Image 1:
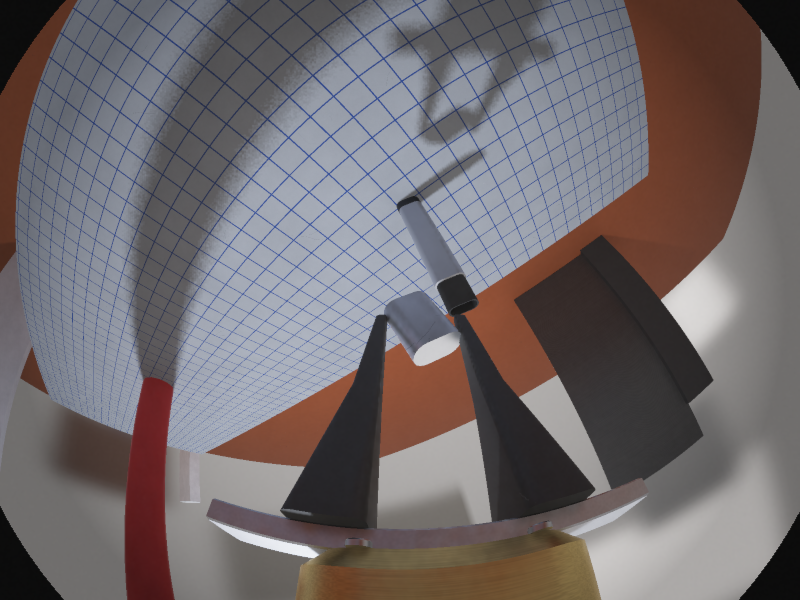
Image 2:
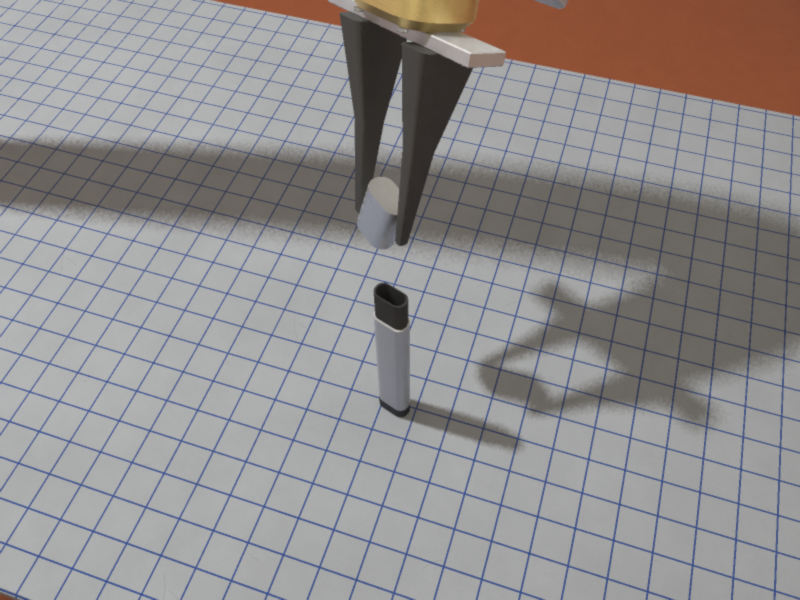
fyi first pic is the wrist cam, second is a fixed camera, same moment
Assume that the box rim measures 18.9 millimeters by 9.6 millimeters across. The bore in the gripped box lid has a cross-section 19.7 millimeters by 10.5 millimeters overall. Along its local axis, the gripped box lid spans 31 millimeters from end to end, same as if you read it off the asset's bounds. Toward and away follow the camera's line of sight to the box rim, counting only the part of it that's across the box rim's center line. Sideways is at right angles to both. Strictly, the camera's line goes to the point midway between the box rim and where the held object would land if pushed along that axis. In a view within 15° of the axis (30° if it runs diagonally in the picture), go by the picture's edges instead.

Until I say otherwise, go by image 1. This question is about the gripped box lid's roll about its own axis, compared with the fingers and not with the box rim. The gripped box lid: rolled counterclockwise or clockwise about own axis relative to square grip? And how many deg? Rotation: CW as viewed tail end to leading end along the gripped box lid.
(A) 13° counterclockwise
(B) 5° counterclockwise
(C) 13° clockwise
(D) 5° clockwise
B
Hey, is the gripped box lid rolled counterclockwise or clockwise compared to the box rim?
clockwise
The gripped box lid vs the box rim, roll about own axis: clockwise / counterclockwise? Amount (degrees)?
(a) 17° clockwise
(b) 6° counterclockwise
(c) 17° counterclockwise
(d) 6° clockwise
a
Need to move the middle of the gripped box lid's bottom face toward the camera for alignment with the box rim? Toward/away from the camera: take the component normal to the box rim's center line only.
no
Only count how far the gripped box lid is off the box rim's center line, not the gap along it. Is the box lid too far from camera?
No
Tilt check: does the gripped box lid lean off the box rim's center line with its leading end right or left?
left
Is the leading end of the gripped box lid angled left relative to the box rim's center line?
yes
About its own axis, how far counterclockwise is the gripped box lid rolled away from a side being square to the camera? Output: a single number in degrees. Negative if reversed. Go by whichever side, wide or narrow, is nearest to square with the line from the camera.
-24
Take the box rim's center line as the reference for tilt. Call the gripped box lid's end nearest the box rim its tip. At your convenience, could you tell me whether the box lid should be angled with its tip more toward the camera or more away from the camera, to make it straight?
Toward
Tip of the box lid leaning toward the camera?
No
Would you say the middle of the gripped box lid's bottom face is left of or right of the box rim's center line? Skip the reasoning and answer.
left
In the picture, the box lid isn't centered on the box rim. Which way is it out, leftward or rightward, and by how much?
Leftward, 27.9 mm
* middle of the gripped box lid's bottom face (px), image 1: (405, 306)
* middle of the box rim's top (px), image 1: (463, 308)
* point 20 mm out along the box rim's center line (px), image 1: (477, 335)
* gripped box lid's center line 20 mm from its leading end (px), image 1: (425, 332)
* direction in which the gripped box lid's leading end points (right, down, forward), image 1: [-0.43, -0.57, 0.70]
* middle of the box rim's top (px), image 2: (390, 294)
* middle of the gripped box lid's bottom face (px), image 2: (375, 231)
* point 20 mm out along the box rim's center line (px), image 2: (389, 271)
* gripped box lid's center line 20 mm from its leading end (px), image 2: (383, 209)
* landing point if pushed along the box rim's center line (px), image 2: (375, 235)
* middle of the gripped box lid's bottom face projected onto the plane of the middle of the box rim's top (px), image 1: (404, 301)
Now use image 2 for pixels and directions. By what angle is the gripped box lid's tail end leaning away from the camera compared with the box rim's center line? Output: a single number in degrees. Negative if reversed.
-5
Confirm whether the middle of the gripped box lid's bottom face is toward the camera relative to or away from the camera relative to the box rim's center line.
away
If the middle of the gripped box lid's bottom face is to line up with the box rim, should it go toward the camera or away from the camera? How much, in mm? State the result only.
38.6 mm toward
